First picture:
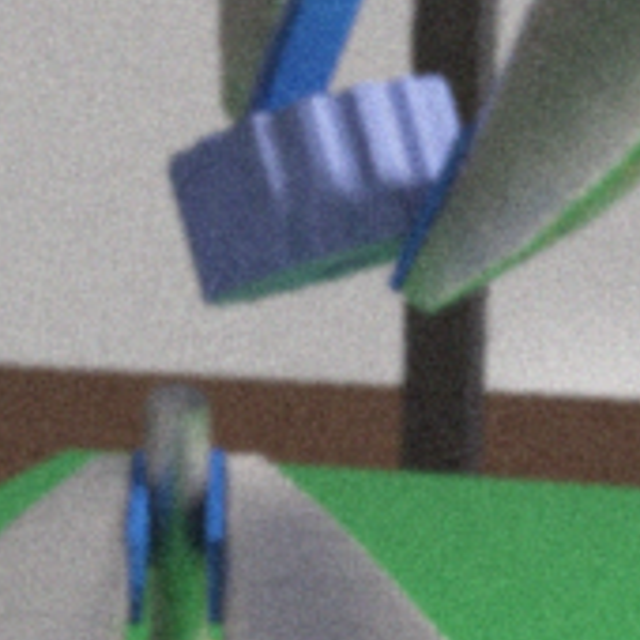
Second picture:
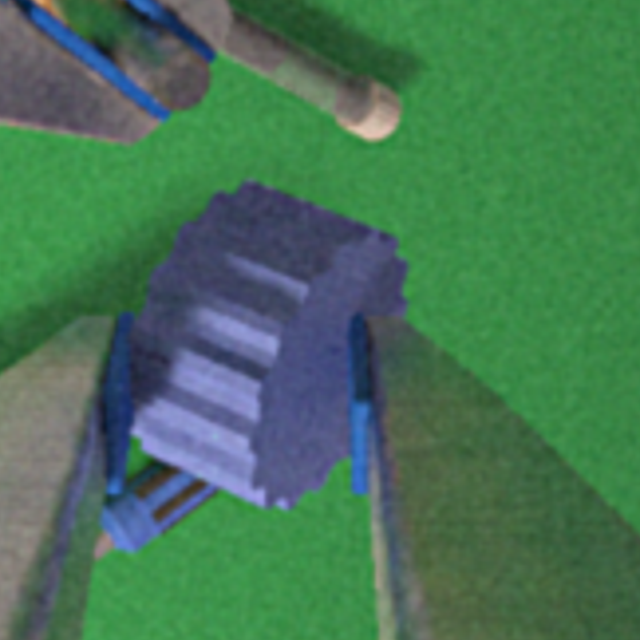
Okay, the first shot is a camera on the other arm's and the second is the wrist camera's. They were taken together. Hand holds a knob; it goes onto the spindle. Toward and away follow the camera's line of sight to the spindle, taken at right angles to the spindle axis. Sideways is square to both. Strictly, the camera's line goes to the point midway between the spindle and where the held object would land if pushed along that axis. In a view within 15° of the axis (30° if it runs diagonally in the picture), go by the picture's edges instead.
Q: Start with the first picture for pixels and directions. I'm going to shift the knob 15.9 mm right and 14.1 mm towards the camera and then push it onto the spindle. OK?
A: Not yet. That move goes the wrong way. Tilt the knob's back end 17 degrees right and 26 degrees towards the camera, pivoting on its leading end. Move the knob 15.9 mm left and 14.1 mm towards the camera. Then push it straight on.
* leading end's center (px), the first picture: (343, 265)
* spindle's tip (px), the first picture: (176, 393)
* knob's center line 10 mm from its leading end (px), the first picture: (316, 167)
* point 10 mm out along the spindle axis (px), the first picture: (175, 292)
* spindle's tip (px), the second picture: (186, 85)
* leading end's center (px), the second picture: (208, 318)
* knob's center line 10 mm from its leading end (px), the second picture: (294, 356)
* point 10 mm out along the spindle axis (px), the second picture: (233, 122)
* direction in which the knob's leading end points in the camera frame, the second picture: [-0.83, -0.36, 0.43]
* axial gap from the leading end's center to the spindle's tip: 7.7 mm
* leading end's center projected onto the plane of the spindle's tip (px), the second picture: (175, 285)
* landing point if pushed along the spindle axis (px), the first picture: (341, 338)
